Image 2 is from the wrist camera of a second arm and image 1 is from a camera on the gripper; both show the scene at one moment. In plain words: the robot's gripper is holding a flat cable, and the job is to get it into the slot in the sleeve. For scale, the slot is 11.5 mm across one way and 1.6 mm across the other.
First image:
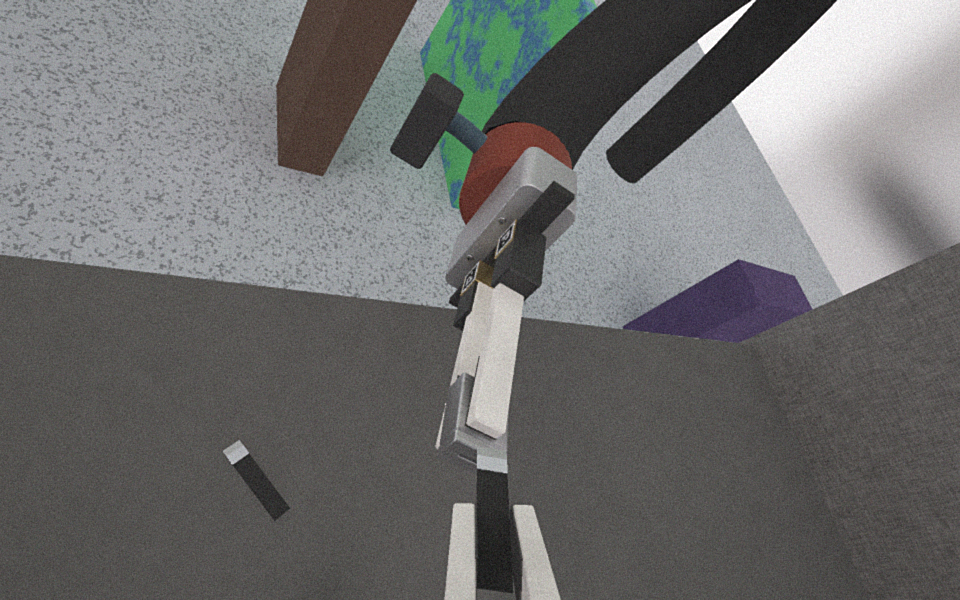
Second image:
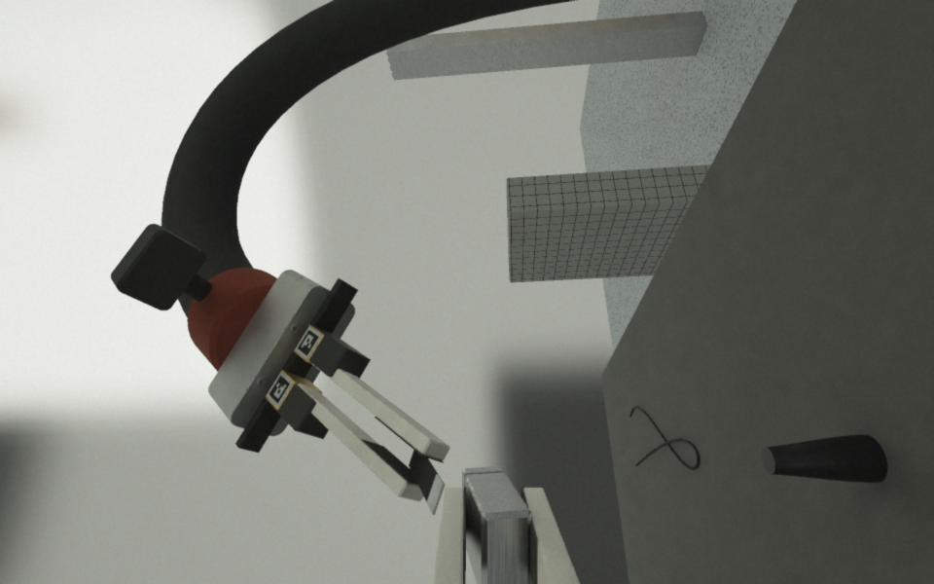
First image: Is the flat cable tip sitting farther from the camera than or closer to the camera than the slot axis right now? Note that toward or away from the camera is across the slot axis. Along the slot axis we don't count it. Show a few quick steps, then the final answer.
The first image: leading end at (491, 449), slot at (472, 460)
The second image: leading end at (438, 499), slot at (482, 501)
Let g be the gap along the axis, d the offset away from the first image's camera, and s the offset to the right in the first image
s ≈ 7.1 mm
In the first image it looks -4.6 mm out along the axis: 0.82 g + 0.57 d - 0.01 s = -4.6
In the second image it looks 7.3 mm out along the axis: 0.42 g - 0.73 d - 0.53 s = 7.3
Solving: g = 3.6 mm, d = -13.1 mm
=> Closer
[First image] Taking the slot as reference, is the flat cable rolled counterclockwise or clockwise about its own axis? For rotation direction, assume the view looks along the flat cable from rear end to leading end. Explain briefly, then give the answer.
Across its leading end, its midline runs from (477, 447) to (506, 452)
Matched to the slot, that would run from (479, 443) to (504, 455)
So it's rolled about 20° counterclockwise
=> Counterclockwise
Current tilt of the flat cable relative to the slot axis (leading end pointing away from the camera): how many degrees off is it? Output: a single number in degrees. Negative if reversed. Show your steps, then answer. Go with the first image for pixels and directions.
If it were straight, the flat cable would be seen about 54° from end-on
It's seen about 48° from end-on
Its rear end leans 54 - 48 = 6° closer to the camera, so its leading end points farther from the camera
=> 6
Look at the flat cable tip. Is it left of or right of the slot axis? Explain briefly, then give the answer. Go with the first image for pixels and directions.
Leading end at (491, 449), slot at (472, 460)
Gap along the axis ≈ 3.5 mm
Pushed straight in, it lands at (492, 441)
Its miss has a component of 18.7 px right
Scale that way ≈ 2.62 px/mm
Offset = 18.7 / 2.62 = 7.1 mm
=> Right
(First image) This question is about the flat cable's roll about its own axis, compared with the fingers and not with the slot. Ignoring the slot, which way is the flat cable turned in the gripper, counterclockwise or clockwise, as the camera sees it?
It's turned clockwise in the gripper.
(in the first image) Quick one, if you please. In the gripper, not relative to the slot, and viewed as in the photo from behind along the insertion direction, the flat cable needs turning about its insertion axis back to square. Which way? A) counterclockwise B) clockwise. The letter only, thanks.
A
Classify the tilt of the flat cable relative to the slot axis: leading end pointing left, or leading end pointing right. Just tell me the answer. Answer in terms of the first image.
Left
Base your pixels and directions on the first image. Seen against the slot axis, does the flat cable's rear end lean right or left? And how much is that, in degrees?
Right, 3°
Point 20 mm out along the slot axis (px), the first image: (467, 508)
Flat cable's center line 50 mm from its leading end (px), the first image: (494, 584)
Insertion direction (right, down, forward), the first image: [0.07, -0.61, 0.79]
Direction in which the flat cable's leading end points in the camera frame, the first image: [0.01, -0.52, 0.85]
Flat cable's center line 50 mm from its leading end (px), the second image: (413, 454)
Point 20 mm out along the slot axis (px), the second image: (472, 480)
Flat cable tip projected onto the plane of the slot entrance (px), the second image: (439, 503)
